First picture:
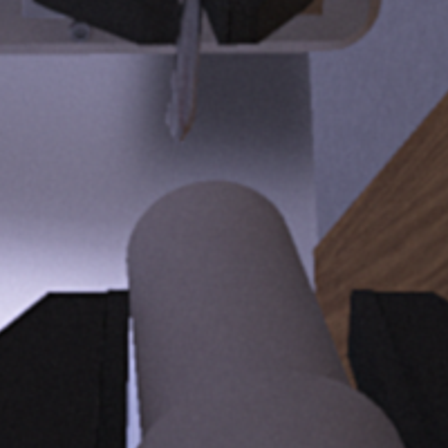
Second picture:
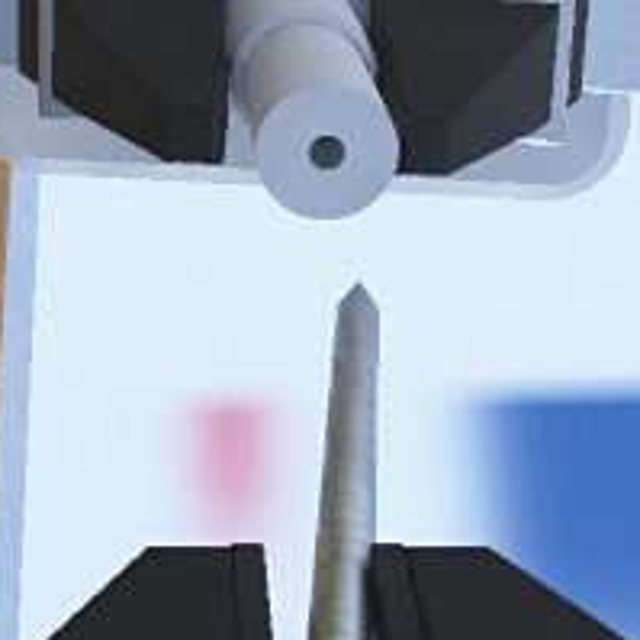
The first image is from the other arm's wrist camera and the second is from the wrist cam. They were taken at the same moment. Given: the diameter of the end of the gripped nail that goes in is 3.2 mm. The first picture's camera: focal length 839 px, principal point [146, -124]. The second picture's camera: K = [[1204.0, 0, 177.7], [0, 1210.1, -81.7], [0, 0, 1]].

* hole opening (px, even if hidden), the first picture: [209, 256]
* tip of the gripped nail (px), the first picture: [178, 142]
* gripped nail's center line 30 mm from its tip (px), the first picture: [190, 26]
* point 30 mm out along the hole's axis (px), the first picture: [170, 87]
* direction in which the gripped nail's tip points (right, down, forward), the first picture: [-0.09, 0.24, -0.97]
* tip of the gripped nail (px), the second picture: [359, 284]
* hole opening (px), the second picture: [326, 152]
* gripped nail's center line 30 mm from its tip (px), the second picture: [345, 539]
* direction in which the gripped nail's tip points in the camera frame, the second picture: [0.17, -0.16, 0.97]
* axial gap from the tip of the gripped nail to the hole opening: 21.3 mm
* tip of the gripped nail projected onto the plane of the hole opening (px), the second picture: [326, 174]
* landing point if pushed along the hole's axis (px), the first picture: [208, 279]
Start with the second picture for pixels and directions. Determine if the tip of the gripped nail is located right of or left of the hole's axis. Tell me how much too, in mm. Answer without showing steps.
left, 0.6 mm
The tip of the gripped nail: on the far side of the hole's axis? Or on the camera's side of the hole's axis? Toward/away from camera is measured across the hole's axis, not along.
far side
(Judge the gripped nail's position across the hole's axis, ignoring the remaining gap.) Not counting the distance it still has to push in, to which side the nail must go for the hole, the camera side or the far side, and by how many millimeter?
To the camera side, 2.0 mm.
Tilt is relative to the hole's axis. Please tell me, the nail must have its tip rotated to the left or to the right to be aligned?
To the left.
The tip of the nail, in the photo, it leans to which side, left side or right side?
right
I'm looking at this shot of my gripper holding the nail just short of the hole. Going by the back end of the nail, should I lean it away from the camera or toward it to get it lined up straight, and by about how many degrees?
Away from the camera, 5°
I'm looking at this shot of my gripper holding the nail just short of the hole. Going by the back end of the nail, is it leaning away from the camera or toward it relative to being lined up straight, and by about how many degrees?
Toward the camera, 5°
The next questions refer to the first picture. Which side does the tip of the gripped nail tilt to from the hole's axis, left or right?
left
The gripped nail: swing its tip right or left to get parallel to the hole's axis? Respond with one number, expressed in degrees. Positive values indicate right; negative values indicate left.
10
